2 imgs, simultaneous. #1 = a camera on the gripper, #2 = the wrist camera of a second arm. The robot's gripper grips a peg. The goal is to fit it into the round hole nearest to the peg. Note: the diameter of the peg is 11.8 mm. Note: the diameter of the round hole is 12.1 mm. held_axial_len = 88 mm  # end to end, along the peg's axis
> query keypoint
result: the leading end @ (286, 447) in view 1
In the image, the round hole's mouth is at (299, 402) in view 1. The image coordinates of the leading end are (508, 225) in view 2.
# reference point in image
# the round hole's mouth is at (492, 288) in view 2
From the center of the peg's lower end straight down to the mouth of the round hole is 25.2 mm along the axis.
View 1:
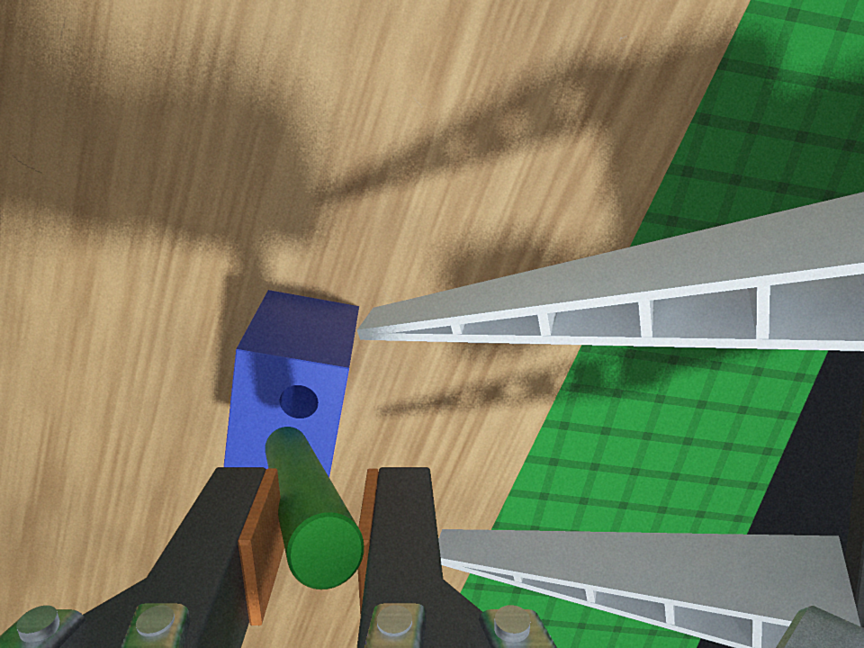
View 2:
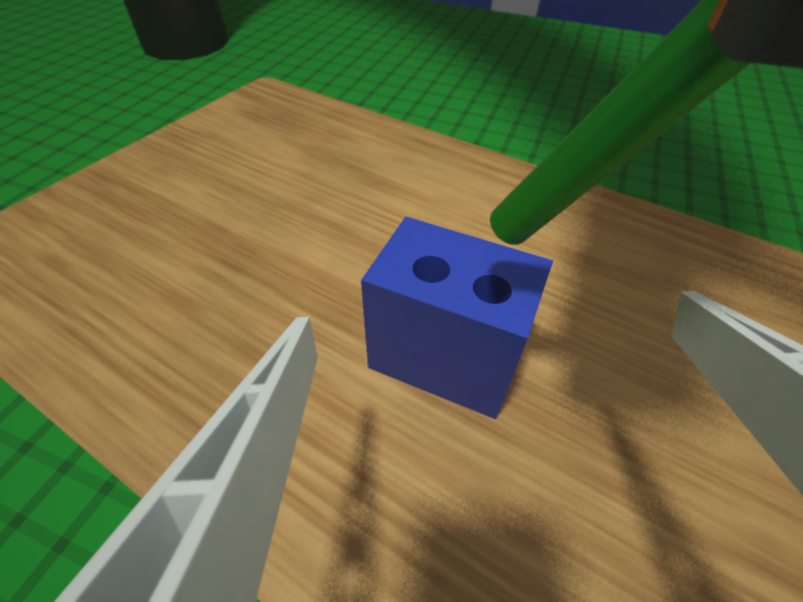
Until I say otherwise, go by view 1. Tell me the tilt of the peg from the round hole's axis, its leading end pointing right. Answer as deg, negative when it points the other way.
-7

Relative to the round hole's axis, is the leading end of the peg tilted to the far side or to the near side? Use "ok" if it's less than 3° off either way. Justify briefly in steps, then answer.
Leading end at (286, 447)
50 mm back along its center line: (303, 490)
If it were straight, that would be at (248, 581)
The difference has a component of 82.7 px to the near side
At about 3.81 px/mm, that's 82.7 / 3.81 = 21.7 mm
Its back end leans asin(21.7 / 50) = 26° that way, so its leading end points to the far side
=> far side

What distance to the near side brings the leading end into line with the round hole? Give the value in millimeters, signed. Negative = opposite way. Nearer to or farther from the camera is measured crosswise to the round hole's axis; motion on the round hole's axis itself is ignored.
0.0
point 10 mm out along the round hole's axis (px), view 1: (294, 418)
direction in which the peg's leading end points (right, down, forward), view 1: [-0.28, 0.00, 0.96]
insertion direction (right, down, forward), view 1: [-0.04, -0.39, 0.92]
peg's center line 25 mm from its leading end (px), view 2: (570, 170)
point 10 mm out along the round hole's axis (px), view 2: (498, 266)
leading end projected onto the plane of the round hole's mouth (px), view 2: (492, 289)
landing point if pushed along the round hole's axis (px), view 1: (299, 402)
